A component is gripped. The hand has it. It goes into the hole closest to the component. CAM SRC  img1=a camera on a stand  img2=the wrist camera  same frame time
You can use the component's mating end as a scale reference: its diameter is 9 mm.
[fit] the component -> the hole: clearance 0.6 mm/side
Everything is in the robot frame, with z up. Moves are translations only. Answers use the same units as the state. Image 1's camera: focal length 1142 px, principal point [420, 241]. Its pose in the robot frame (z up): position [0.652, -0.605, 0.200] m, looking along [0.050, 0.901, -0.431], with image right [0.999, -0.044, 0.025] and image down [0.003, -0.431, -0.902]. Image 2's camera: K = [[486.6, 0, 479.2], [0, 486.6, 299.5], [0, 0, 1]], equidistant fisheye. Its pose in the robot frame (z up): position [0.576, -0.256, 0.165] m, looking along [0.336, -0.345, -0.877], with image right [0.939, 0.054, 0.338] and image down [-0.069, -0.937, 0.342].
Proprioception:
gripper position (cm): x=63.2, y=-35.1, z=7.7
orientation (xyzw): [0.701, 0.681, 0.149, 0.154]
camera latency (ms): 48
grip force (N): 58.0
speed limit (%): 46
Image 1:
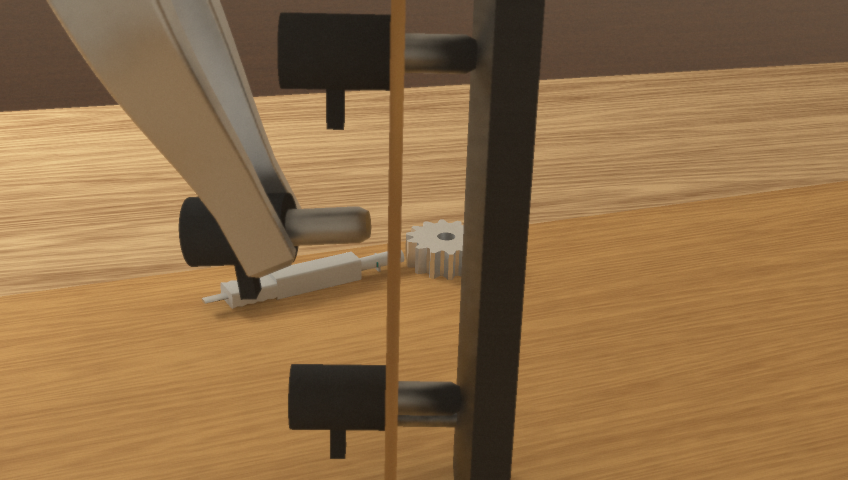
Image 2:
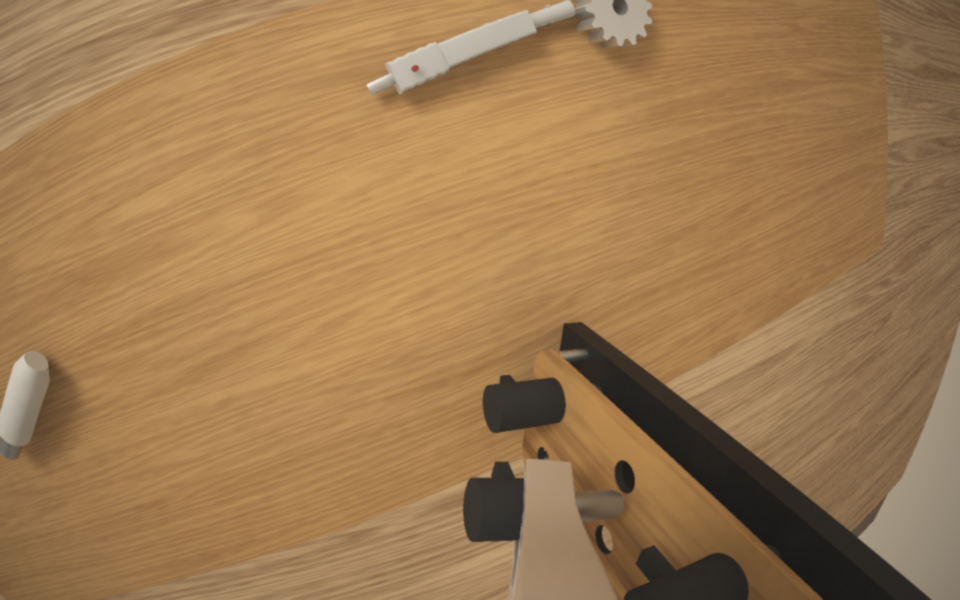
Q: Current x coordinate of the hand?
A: 63.2 cm
